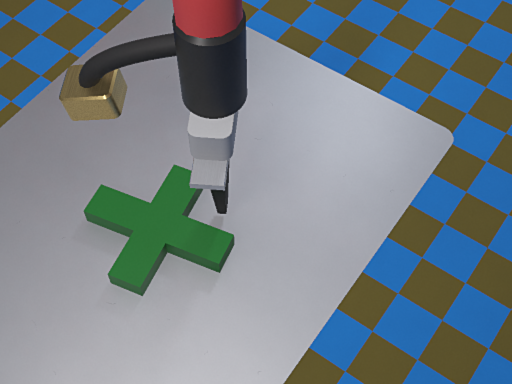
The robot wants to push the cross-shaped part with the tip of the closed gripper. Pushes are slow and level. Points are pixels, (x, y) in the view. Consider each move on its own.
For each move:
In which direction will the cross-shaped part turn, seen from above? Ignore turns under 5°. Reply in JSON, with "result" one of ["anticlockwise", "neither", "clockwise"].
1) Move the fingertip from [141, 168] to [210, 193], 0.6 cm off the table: {"result": "clockwise"}
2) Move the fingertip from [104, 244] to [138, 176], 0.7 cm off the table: {"result": "clockwise"}
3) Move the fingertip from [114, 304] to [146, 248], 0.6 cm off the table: {"result": "neither"}
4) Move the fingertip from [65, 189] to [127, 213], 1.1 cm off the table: {"result": "neither"}
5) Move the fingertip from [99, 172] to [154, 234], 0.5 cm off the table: {"result": "anticlockwise"}
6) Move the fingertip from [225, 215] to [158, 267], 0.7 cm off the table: {"result": "clockwise"}
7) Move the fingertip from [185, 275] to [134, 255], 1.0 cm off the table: {"result": "clockwise"}
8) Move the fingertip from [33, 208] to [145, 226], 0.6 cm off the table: {"result": "neither"}
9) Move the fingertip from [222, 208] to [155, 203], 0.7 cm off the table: {"result": "anticlockwise"}
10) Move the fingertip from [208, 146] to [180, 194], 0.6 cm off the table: {"result": "neither"}
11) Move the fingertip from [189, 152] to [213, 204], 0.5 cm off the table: {"result": "clockwise"}
